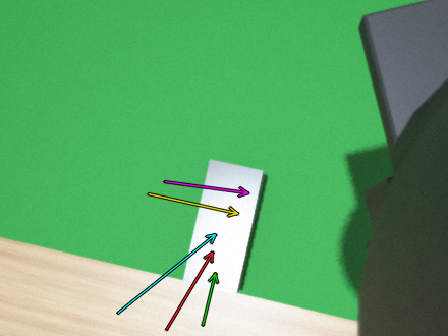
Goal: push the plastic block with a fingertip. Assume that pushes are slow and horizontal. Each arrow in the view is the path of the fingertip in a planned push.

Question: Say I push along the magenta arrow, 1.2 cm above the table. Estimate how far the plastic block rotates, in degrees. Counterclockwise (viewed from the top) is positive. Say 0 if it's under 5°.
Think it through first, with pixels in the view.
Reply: The push goes from (164, 181) to (247, 193).
In the view, it goes mostly right.
The center of mass is at (225, 227).
The push's line passes above the center of mass.
Pushing right, above the center of mass, turns it clockwise.
Answer: -47
